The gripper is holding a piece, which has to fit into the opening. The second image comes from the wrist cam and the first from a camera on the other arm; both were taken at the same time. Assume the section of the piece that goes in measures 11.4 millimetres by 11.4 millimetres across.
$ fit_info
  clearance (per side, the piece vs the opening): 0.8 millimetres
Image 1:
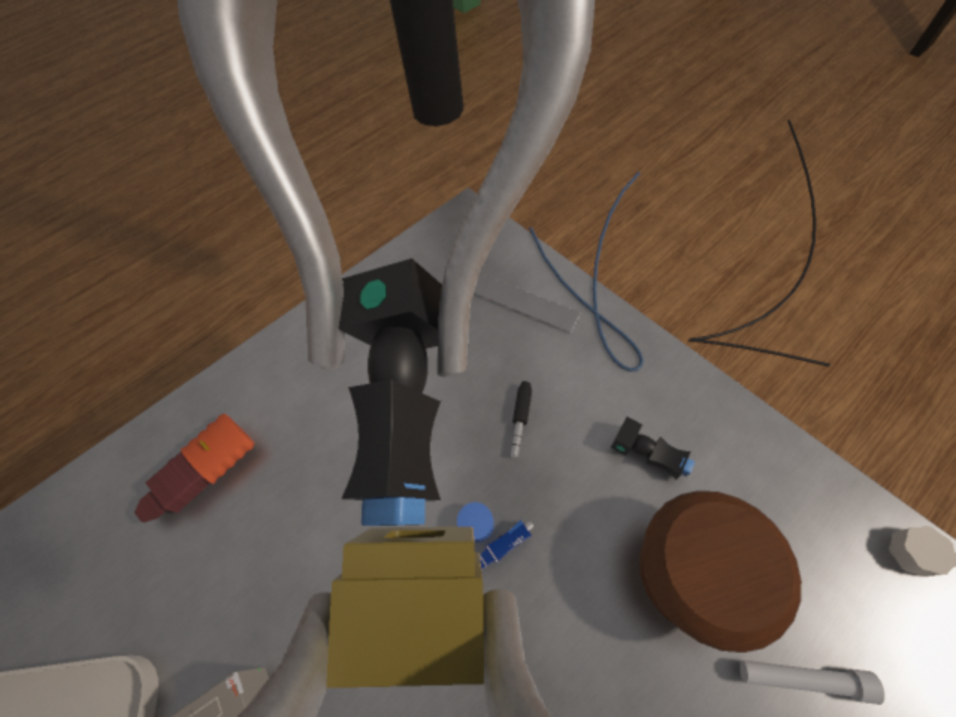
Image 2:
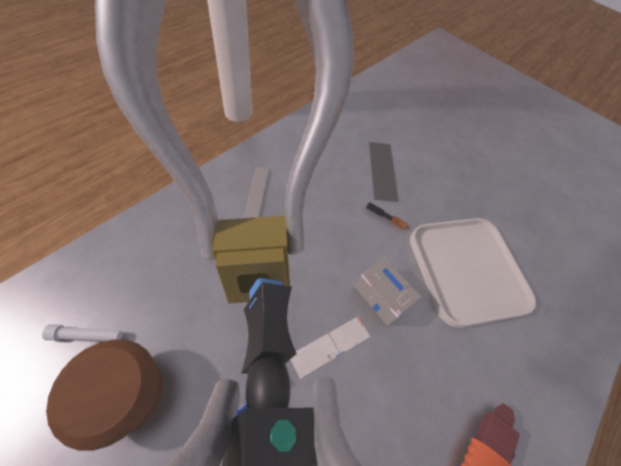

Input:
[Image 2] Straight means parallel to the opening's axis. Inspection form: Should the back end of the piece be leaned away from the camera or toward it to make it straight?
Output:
The back end should be leaned 6° toward the camera.
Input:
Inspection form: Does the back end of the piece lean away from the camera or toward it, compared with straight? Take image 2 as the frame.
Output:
The back end leans 6° away from the camera.
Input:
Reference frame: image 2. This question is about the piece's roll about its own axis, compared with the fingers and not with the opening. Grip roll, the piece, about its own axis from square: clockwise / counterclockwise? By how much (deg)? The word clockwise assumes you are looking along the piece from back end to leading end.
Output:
27 degrees clockwise
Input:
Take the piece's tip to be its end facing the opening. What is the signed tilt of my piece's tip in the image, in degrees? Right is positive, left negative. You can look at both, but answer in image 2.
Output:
-2°
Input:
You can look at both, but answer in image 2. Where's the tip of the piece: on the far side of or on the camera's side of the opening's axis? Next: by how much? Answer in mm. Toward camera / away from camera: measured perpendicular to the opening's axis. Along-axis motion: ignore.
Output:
0.8 mm to the camera's side
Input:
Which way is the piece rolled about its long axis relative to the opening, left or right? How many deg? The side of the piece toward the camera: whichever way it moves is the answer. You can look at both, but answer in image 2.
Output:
26 degrees right
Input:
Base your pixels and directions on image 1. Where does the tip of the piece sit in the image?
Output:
(393, 525)
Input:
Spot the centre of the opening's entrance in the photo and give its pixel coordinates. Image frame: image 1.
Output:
(416, 533)
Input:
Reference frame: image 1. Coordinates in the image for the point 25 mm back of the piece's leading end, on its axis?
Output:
(396, 416)
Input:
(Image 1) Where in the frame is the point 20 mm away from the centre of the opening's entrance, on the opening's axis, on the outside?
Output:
(417, 443)
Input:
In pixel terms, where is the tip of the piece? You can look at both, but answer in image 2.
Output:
(266, 286)
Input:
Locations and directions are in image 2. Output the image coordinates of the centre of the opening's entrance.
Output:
(254, 283)
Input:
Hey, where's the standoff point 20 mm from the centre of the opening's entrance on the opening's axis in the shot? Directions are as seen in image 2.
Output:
(251, 328)
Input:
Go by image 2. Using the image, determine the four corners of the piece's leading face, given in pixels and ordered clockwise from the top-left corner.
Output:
(258, 277), (284, 281), (274, 294), (249, 291)
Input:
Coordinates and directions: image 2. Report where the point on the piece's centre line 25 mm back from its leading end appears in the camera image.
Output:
(267, 348)
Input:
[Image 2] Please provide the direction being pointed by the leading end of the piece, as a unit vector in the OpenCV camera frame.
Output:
[-0.10, -0.77, 0.63]
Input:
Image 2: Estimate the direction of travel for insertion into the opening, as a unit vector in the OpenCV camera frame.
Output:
[-0.09, -0.69, 0.72]
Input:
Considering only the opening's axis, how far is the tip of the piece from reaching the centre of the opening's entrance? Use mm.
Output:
1.9 mm
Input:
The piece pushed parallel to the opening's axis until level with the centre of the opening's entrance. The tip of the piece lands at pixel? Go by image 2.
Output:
(266, 282)
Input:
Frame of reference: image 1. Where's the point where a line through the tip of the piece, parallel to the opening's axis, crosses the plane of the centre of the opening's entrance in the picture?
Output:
(393, 534)
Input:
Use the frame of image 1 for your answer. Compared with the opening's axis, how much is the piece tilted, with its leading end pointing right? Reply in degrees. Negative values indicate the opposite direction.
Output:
0
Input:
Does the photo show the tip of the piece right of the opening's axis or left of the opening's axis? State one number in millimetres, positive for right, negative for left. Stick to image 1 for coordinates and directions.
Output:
-5.0
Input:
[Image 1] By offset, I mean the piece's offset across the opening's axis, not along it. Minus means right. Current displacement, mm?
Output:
5.0 mm
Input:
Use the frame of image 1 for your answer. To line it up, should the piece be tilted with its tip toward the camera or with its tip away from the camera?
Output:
Tilt it 7° with its tip away from the camera.
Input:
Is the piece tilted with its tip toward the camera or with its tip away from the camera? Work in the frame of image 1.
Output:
It's tilted 7° with its tip toward the camera.
